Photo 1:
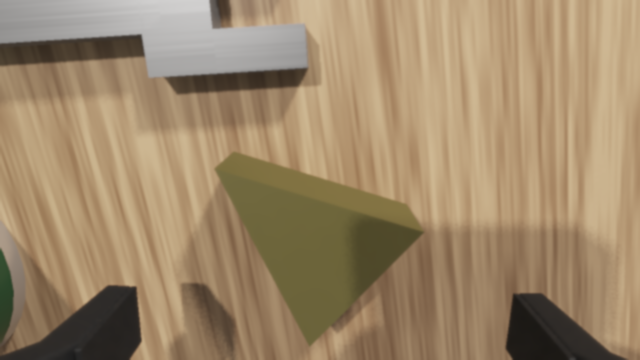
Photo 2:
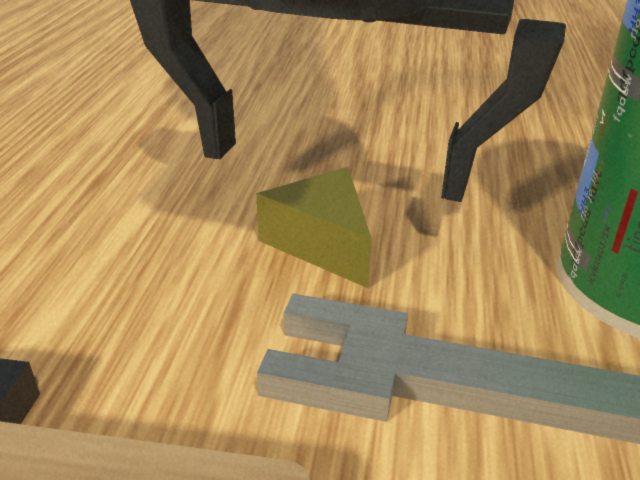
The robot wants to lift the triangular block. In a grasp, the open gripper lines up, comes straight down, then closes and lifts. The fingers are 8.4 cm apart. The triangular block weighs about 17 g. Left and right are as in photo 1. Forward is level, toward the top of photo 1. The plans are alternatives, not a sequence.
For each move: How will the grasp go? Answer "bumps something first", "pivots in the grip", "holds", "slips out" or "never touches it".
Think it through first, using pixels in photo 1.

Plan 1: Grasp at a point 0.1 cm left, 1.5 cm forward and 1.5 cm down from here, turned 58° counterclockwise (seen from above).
Open fingertips: [236, 352] and [416, 89]
Their height above the table: 1.0 cm
Way in: clear.
The fingers overlap it by 1.2 cm from their tips.
Width at the pads: 3.2 cm
Once gripped, the pads press on it about 25° from head-on.
Weight: about 17 g
Center of mass: [317, 235], 0.1 cm horizontally from the middle of where it's gripped
The pads can hold that.
Answer: holds

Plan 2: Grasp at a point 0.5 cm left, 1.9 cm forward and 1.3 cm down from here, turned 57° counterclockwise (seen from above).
Open fingertips: [216, 343] and [402, 74]
Their height above the table: 1.1 cm
Way in: clear.
The fingers overlap it by 1.0 cm from their tips.
Width at the pads: 2.6 cm
Once gripped, the pads press on it about 25° from head-on.
Weight: about 17 g
Center of mass: [317, 235], 0.5 cm horizontally from the middle of where it's gripped
The pads can hold that.
Answer: holds
